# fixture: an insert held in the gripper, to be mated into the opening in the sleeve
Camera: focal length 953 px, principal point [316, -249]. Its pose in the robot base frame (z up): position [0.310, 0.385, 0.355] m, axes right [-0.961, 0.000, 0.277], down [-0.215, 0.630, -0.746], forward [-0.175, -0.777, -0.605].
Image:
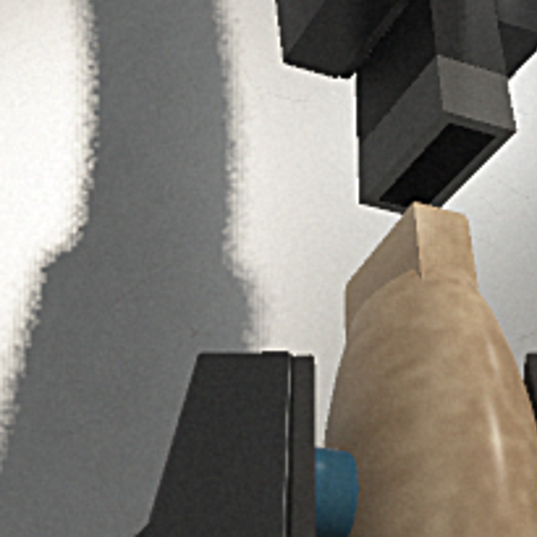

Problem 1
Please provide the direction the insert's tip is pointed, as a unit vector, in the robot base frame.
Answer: [-0.02, -1.00, -0.08]

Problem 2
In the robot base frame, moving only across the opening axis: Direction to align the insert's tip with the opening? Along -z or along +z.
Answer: -z

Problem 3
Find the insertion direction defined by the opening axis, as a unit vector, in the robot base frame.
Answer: [-0.02, -1.00, -0.06]

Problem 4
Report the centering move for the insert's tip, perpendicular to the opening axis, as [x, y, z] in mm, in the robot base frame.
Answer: [-5.6, 0.3, -3.3]

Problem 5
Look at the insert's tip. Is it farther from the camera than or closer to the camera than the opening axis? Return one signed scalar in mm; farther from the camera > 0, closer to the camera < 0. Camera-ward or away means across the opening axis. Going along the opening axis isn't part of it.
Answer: -5

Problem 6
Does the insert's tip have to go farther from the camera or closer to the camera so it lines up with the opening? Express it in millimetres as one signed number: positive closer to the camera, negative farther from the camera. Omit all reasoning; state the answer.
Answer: -5
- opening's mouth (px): [435, 169]
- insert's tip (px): [403, 249]
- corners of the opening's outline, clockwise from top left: [449, 122], [496, 135], [422, 211], [377, 200]
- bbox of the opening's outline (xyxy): [377, 122, 496, 211]
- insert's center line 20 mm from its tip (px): [424, 504]
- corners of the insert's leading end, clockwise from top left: [413, 202], [464, 213], [393, 292], [346, 283]
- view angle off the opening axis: 59°
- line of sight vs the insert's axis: 62°
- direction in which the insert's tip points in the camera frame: [-0.01, -0.56, 0.83]
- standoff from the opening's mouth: 11 mm
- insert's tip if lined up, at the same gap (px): [445, 274]
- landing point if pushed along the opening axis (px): [395, 144]
